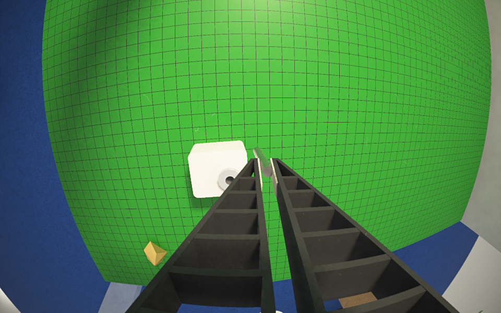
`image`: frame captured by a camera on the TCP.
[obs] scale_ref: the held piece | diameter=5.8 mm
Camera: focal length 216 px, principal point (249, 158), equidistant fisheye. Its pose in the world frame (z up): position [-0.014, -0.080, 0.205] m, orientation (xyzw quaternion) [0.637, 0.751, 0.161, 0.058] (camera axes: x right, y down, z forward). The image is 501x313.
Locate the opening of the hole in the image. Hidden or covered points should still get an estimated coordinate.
(230, 180)

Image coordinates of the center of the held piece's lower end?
(256, 150)

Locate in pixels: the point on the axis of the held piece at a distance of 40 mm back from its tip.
(266, 169)

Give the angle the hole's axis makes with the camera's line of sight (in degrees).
24°

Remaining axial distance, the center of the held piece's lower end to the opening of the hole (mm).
6 mm

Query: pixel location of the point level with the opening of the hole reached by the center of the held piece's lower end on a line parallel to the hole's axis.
(255, 148)

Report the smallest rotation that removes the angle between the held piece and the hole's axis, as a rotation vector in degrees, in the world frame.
[-2, 2, 0]

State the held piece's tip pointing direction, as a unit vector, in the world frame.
[0.04, 0.03, -1.00]

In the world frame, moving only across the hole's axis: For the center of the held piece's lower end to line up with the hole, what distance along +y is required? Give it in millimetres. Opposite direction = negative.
-15

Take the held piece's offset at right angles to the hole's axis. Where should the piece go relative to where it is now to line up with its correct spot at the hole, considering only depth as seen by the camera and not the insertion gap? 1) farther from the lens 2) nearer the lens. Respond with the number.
1

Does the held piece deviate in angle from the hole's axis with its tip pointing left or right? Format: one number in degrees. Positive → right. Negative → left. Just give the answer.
1

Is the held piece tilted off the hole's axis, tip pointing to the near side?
no
